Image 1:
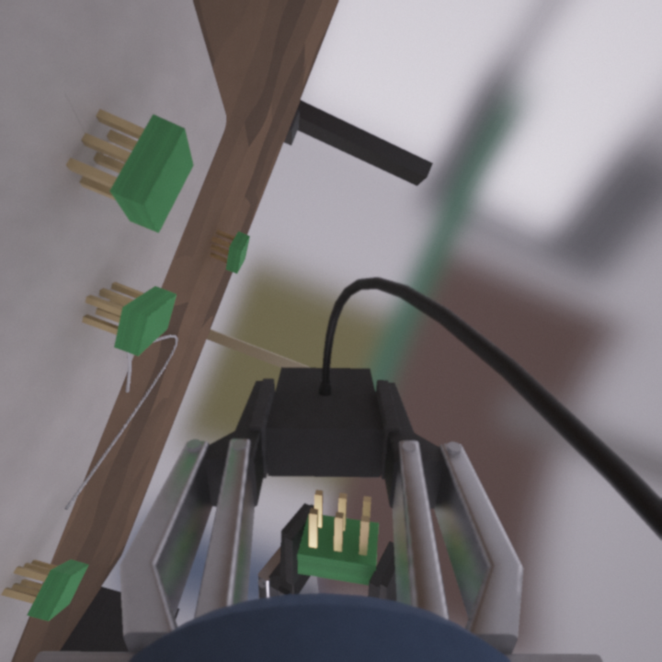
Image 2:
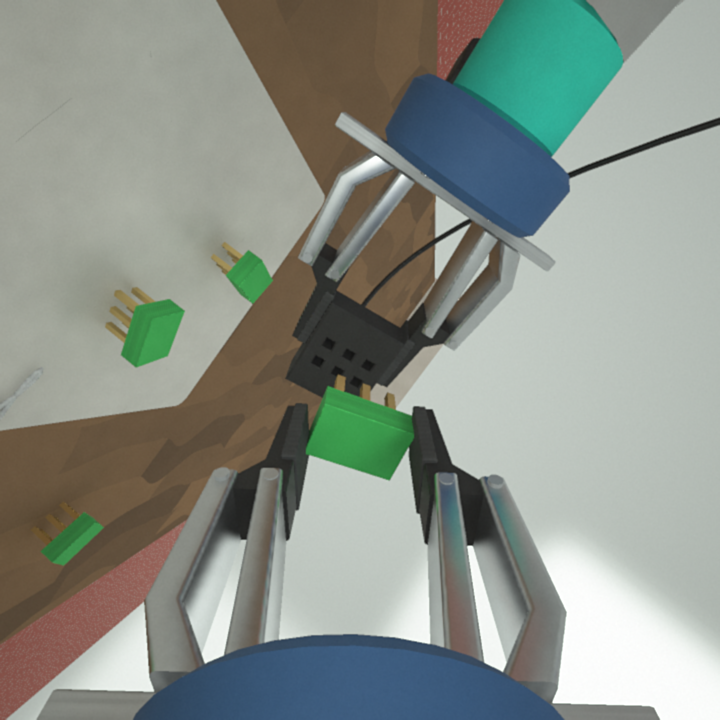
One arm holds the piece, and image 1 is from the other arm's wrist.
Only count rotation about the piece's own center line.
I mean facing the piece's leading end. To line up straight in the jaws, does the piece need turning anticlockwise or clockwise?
clockwise

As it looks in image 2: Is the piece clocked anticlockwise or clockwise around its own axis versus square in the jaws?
clockwise
